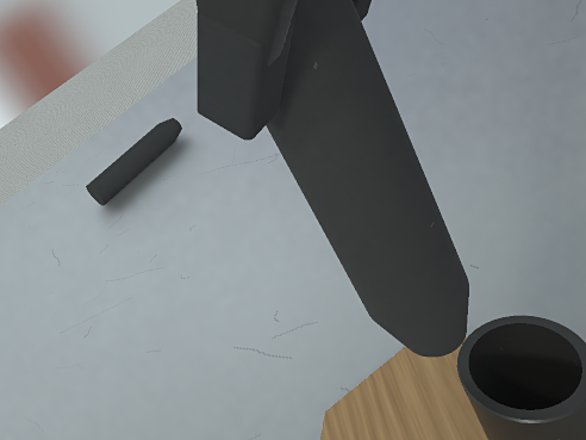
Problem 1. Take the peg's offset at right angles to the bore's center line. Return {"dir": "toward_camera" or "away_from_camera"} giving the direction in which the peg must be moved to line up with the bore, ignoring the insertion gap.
{"dir": "toward_camera"}
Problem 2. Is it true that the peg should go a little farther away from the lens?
No
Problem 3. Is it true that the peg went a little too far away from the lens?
Yes
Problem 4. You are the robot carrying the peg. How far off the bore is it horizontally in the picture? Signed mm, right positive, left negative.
-13.9 mm
